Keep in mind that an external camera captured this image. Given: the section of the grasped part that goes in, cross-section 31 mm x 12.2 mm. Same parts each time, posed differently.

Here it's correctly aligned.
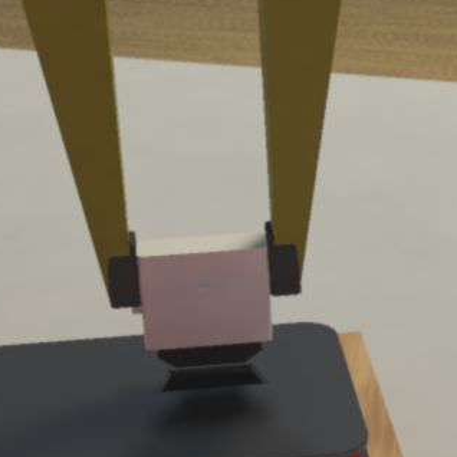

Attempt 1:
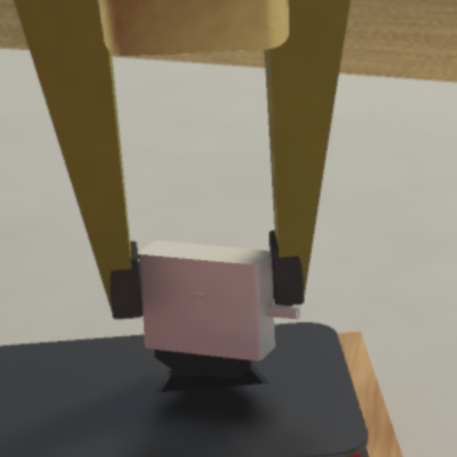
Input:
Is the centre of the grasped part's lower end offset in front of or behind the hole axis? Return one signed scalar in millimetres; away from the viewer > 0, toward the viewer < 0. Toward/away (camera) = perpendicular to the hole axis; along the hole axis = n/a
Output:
-2.4

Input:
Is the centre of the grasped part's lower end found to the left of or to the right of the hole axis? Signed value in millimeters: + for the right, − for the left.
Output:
0.1
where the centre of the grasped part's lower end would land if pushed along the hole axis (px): (211, 380)
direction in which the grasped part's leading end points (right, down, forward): [0.01, 0.93, 0.37]
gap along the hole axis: 3.6 mm

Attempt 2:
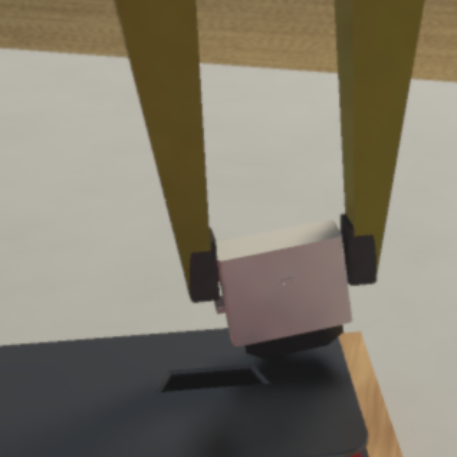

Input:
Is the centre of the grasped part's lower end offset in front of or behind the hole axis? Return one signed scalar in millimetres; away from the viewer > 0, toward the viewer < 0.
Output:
14.3

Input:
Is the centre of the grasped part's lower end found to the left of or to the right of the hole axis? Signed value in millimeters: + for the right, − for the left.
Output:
25.8
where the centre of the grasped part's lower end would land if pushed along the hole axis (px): (293, 352)
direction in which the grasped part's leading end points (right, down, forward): [0.11, 0.86, 0.51]
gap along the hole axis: 2.2 mm

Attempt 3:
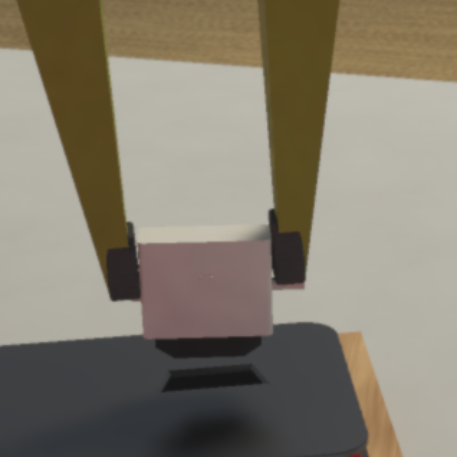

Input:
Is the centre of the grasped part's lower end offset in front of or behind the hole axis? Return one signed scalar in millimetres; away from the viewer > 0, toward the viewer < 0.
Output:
-6.4

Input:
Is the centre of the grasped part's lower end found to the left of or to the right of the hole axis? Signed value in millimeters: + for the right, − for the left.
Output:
0.0
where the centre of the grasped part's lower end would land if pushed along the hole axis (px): (212, 386)
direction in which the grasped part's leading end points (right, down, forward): [0.00, 0.91, 0.42]
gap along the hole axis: 11.5 mm

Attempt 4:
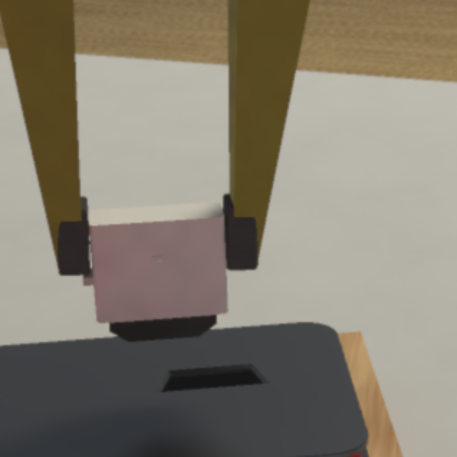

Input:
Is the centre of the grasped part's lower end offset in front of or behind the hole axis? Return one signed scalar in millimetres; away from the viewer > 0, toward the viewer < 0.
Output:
-8.0

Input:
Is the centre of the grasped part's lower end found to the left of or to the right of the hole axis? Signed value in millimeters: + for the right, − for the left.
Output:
-13.2
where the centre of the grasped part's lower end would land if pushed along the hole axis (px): (168, 392)
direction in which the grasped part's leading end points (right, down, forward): [0.00, 0.91, 0.42]
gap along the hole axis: 19.2 mm
